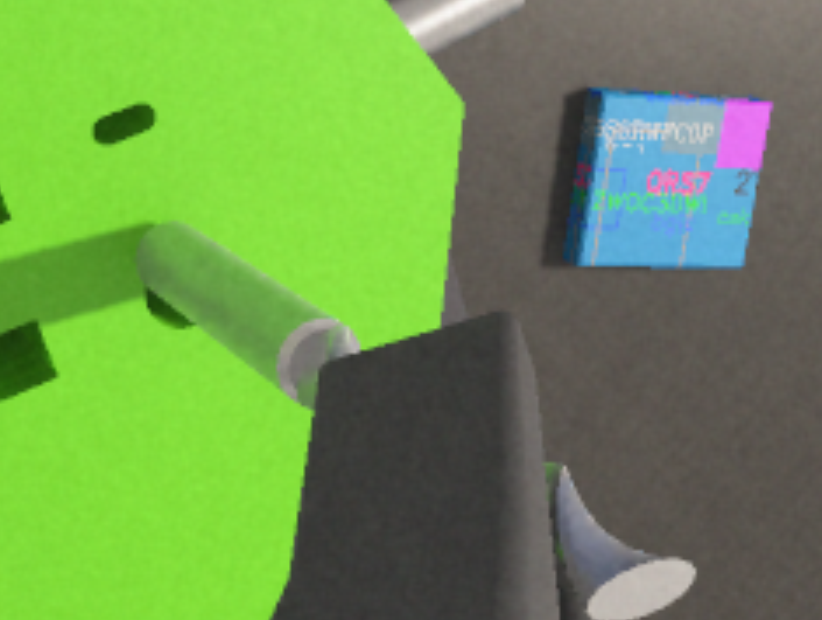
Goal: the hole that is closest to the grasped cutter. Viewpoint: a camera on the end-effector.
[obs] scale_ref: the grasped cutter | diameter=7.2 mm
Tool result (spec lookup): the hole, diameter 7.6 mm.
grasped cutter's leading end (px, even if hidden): (169, 256)
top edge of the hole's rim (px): (180, 253)
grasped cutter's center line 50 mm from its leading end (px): (373, 401)
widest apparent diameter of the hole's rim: 78 px
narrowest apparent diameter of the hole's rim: 72 px
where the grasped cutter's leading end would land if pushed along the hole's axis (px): (165, 253)
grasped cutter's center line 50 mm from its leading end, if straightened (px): (373, 426)
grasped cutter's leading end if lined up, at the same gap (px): (186, 294)
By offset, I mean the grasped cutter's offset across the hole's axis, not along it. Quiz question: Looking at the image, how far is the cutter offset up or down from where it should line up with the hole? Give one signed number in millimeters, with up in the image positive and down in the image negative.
+3.9 mm
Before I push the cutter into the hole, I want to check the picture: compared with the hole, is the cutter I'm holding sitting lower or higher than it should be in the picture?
higher
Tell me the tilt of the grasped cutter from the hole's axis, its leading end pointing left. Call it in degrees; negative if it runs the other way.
0
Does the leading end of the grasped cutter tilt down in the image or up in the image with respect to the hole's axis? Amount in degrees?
down, 2°
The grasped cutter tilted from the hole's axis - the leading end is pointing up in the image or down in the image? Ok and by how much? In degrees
down, 2°
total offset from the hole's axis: 4.2 mm
